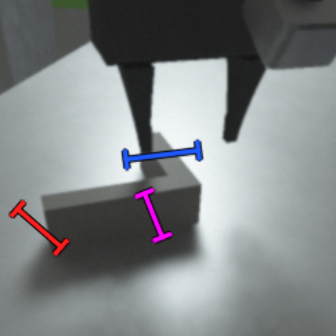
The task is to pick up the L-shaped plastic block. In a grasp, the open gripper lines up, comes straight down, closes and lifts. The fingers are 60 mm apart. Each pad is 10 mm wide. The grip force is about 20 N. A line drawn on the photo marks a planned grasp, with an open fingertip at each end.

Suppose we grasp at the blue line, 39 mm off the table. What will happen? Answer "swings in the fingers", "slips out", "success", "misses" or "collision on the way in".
misses
